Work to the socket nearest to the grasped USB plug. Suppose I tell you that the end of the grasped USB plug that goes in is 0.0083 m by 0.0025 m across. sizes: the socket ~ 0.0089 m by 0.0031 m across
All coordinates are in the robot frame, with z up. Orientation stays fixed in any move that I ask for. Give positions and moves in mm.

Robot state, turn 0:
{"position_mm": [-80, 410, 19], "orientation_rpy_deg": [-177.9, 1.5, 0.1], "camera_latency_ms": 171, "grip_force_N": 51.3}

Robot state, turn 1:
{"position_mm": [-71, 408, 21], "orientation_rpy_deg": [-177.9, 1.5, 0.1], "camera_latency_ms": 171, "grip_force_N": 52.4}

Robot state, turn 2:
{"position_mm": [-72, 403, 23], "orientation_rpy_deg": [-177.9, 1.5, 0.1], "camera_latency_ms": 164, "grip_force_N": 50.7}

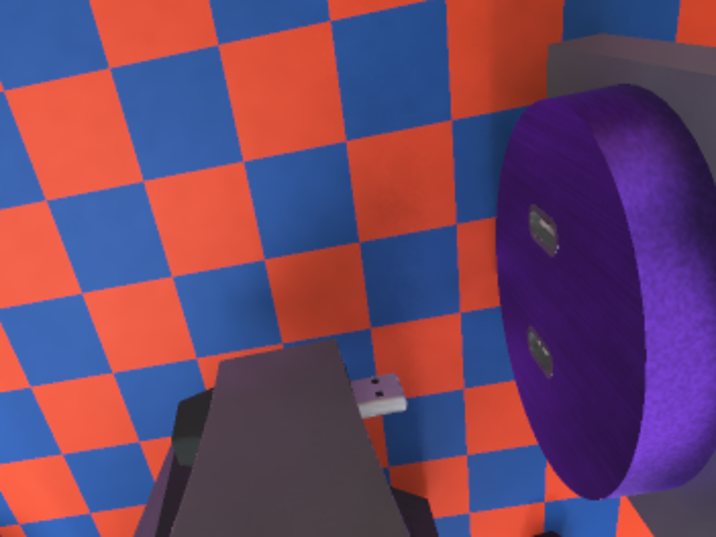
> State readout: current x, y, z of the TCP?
[-72, 403, 23]
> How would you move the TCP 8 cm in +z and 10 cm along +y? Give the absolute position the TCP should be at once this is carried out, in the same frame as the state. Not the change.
[-72, 503, 103]
